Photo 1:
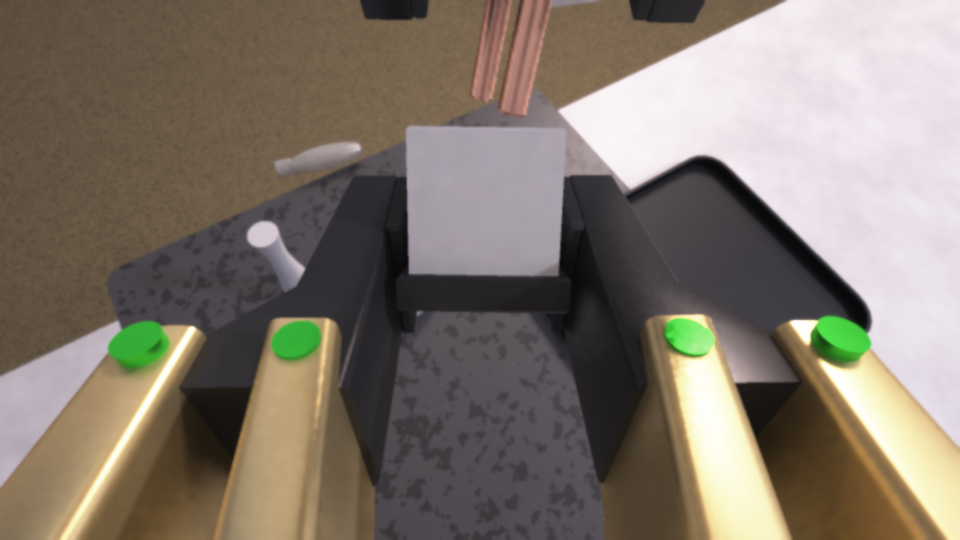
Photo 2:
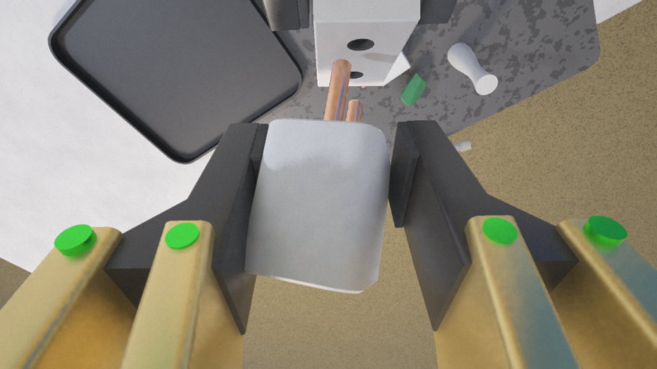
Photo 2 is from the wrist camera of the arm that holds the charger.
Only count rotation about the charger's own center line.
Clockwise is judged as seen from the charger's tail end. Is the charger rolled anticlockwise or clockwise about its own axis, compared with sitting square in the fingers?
anticlockwise
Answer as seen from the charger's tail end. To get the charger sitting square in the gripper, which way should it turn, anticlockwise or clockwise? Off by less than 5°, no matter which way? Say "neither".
clockwise
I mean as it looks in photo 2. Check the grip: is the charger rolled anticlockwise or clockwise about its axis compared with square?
anticlockwise
